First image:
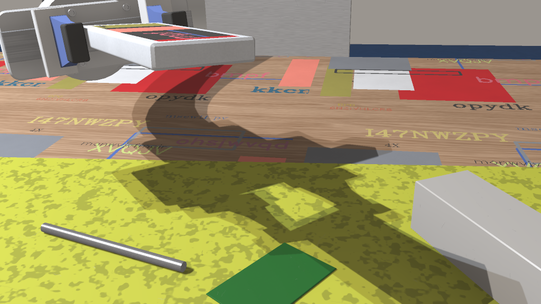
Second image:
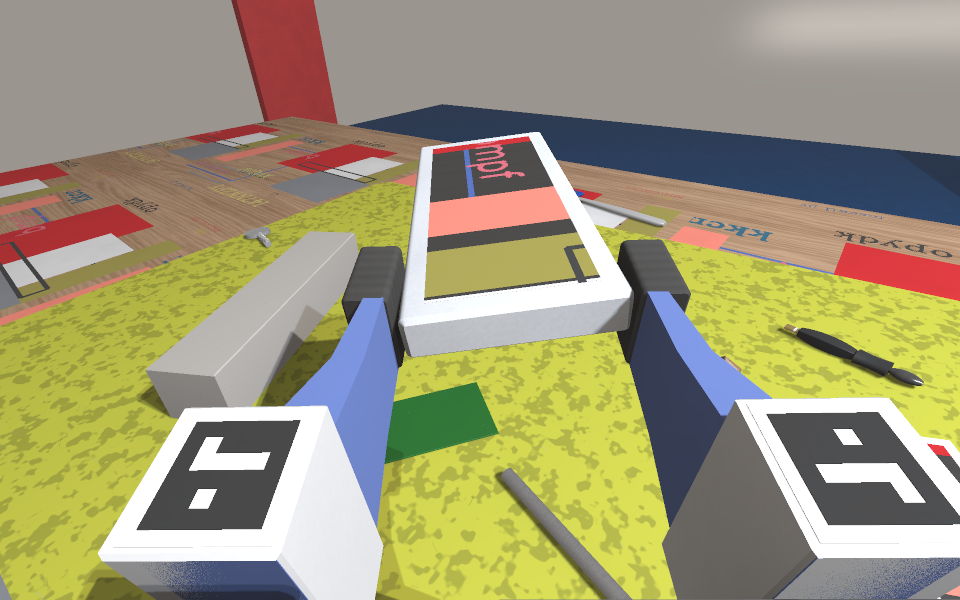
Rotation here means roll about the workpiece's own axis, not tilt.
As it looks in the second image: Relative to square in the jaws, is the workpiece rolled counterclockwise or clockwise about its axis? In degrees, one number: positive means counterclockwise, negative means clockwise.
5
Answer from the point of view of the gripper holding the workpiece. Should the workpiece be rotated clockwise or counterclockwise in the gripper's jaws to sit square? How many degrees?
5 degrees clockwise
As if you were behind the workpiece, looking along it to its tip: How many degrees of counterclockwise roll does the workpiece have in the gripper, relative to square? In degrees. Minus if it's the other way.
5
